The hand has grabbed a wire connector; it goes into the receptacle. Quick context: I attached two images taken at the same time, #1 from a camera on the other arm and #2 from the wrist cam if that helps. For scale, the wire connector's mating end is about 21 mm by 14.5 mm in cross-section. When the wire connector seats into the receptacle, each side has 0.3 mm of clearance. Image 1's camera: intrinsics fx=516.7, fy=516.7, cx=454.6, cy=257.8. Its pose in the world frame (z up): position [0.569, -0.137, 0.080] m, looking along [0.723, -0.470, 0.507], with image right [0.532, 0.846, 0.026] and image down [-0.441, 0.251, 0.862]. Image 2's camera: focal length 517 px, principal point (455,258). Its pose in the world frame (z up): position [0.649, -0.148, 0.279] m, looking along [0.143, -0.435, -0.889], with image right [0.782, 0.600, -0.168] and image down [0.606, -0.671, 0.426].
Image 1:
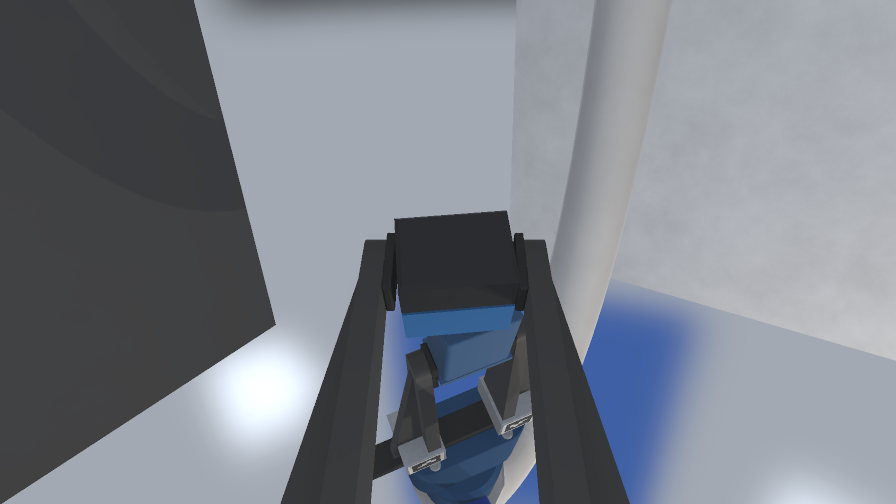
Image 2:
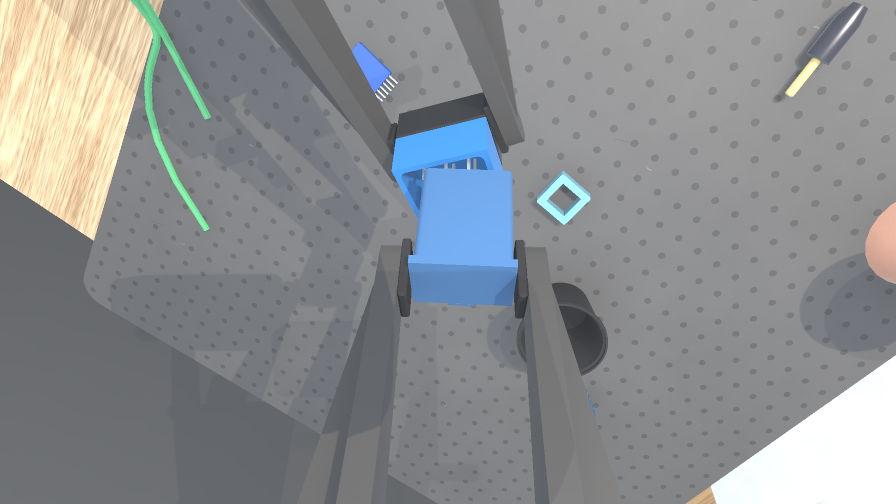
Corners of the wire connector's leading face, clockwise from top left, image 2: (424,166), (512,169), (508,211), (427,208)
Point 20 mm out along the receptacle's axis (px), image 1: (453,332)
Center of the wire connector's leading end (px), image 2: (467,189)
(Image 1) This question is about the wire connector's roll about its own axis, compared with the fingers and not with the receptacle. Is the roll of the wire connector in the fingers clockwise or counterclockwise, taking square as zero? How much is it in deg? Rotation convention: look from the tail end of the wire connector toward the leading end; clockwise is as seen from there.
0°
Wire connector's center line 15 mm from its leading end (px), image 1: (470,331)
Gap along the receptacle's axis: 4 mm
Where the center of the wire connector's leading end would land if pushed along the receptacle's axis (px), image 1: (475,301)
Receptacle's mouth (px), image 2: (449,186)
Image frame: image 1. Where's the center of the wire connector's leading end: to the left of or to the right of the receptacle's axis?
Right
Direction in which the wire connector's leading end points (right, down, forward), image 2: [0.06, -0.80, 0.60]
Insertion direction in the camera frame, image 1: [0.01, -0.52, -0.85]
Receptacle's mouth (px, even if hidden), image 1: (454,299)
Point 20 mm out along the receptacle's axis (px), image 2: (447,247)
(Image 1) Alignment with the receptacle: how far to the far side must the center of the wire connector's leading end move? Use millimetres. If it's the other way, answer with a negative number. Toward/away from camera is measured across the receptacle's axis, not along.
0
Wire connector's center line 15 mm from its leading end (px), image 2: (465,236)
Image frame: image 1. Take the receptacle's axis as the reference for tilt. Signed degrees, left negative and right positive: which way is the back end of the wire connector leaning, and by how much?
-2°
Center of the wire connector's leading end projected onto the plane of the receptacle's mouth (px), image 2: (467,179)
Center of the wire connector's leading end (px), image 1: (474,307)
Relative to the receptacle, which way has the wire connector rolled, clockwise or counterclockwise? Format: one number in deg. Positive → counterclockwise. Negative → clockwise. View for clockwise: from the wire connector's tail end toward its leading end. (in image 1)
-17
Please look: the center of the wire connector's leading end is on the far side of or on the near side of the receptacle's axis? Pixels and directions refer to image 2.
Near side
